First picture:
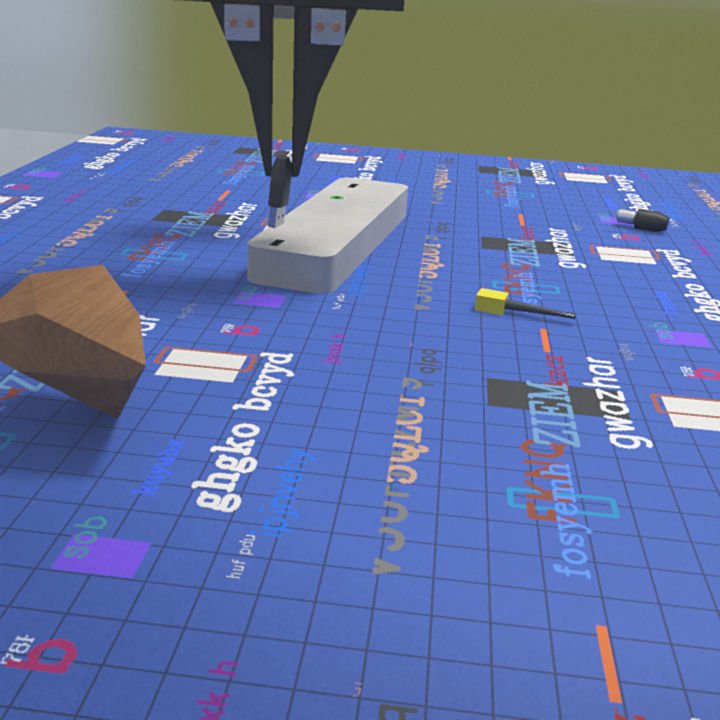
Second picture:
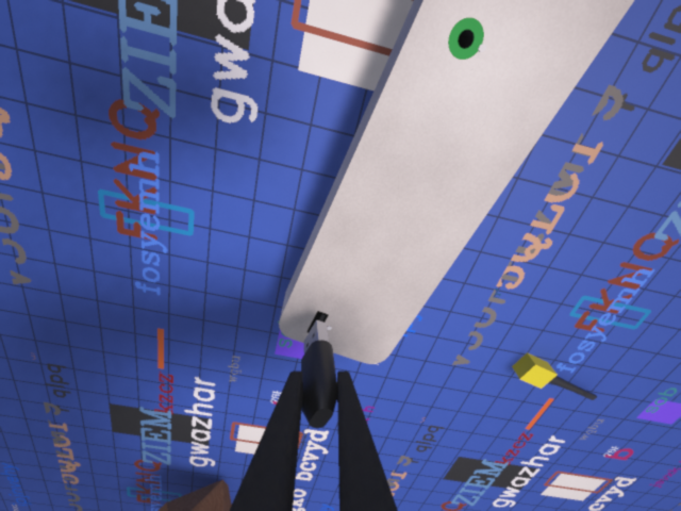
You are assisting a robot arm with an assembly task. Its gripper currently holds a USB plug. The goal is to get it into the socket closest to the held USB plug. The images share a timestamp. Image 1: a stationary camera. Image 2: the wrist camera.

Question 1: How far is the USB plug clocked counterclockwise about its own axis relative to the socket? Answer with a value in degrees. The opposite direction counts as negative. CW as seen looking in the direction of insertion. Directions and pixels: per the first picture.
-4
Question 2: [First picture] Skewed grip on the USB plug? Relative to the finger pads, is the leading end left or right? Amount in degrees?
Left, 5°
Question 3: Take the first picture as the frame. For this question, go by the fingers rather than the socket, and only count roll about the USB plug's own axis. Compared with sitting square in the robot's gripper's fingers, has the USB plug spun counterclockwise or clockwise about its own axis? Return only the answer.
Clockwise
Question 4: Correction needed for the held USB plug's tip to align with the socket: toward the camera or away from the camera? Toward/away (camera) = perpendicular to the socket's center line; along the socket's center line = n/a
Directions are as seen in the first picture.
Toward
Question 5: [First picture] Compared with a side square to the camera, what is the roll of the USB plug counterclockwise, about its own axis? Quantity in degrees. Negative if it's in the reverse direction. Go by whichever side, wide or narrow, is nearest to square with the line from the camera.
-24
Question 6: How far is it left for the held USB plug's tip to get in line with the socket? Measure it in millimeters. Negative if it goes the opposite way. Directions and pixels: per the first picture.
-0.7
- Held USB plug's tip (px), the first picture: x=275, y=225
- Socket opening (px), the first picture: x=276, y=242
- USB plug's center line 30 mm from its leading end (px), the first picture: x=281, y=172
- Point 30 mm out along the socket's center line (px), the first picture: x=277, y=190
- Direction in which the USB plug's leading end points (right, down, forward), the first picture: [-0.14, 0.89, 0.43]
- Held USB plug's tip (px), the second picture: x=315, y=332
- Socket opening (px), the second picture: x=317, y=323
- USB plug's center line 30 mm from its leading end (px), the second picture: x=319, y=394
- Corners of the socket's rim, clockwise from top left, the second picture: x=317, y=310, x=329, y=314, x=317, y=336, x=306, y=332
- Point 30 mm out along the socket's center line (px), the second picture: x=314, y=378
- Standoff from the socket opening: 9.2 mm
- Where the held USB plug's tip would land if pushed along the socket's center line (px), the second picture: x=316, y=318
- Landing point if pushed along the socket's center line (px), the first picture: x=275, y=241
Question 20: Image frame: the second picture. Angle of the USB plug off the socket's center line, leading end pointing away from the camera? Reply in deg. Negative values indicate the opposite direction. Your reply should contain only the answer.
-1
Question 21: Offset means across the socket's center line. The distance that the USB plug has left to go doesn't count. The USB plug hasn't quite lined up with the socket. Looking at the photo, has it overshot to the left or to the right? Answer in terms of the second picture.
It has overshot to the left.
